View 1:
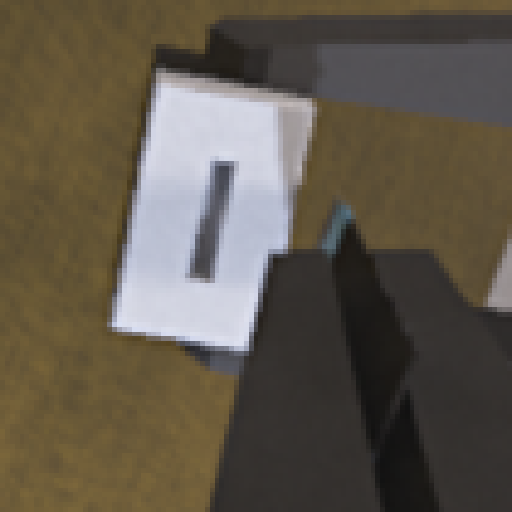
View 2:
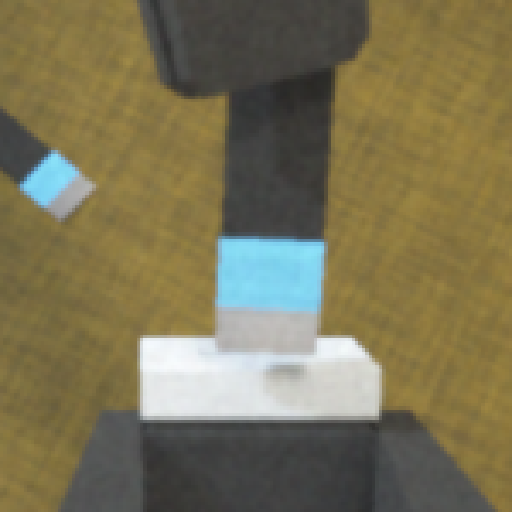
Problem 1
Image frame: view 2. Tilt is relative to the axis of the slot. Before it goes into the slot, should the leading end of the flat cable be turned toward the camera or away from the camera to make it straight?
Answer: away
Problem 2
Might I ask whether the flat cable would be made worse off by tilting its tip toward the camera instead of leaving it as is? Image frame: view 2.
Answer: Yes
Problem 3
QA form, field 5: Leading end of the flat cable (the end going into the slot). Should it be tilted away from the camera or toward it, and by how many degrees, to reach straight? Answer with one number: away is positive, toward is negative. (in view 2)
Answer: 2°
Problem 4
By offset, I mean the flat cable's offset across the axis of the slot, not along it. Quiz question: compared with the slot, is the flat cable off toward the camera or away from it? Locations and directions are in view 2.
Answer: Toward it
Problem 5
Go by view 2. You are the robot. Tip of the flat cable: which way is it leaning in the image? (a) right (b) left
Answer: b
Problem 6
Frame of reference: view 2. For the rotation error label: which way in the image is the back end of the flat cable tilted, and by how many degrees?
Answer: Right, 2°
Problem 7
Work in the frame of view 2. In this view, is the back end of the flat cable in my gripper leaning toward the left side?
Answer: No
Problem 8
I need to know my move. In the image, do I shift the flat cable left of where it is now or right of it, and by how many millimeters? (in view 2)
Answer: Left of it, 1.0 mm
